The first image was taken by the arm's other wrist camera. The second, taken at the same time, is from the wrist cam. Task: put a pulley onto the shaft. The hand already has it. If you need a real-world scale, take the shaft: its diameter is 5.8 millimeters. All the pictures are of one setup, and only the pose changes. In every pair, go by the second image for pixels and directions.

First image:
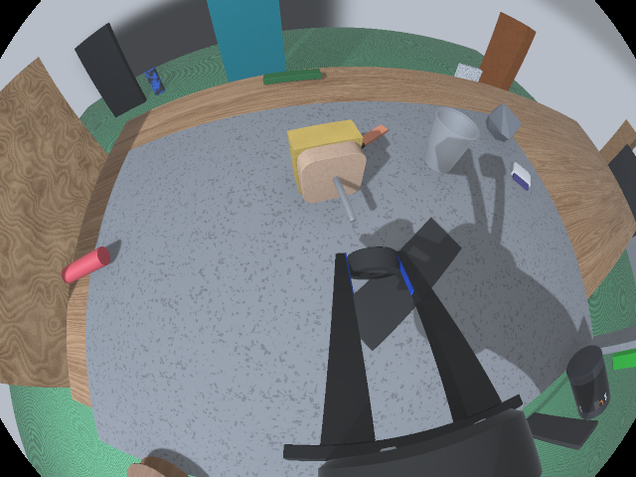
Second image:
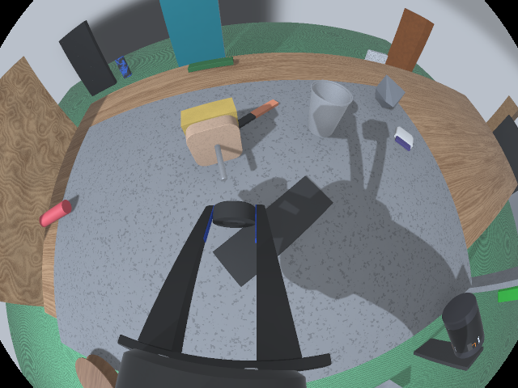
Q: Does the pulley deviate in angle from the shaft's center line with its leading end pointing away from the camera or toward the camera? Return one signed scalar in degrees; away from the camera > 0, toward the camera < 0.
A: -2.0
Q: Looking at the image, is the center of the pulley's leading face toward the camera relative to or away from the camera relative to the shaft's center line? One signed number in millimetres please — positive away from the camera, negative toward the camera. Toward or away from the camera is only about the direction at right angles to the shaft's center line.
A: -2
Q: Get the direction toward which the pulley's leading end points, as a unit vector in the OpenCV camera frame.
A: [-0.02, -0.92, 0.39]

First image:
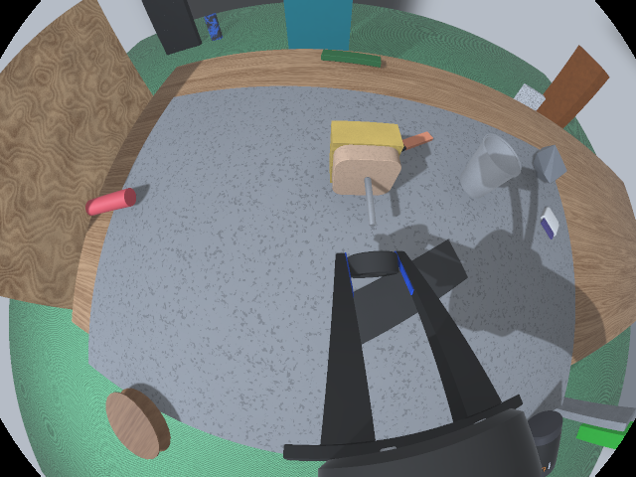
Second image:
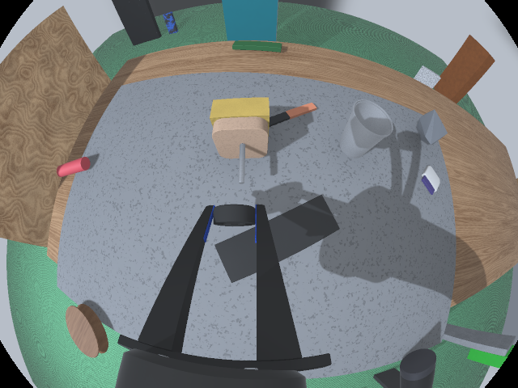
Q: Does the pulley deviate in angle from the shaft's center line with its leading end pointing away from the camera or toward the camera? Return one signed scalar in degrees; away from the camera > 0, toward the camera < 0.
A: -1.4
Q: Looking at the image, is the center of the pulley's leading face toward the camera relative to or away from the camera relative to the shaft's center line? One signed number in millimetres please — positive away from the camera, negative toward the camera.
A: -8
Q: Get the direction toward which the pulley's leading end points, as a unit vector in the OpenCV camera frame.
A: [-0.03, -0.96, 0.27]
